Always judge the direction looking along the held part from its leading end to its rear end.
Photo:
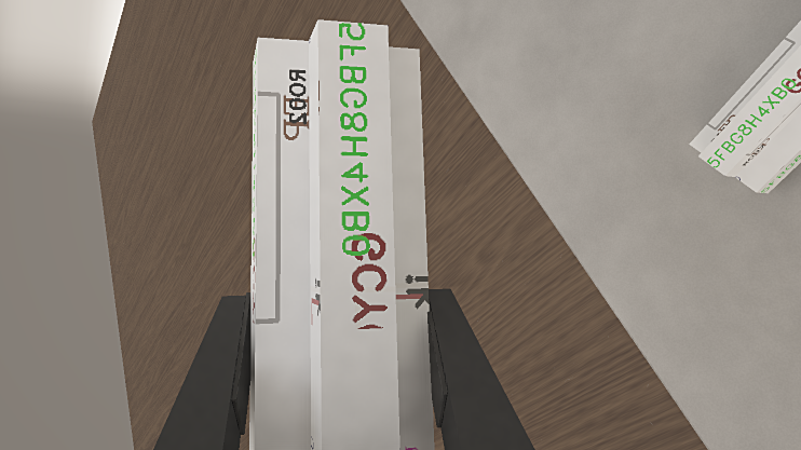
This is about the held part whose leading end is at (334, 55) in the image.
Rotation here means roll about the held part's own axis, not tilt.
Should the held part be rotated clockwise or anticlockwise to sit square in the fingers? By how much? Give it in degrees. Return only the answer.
Clockwise, 12 deg
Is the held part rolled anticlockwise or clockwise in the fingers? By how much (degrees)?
Anticlockwise, 12 deg
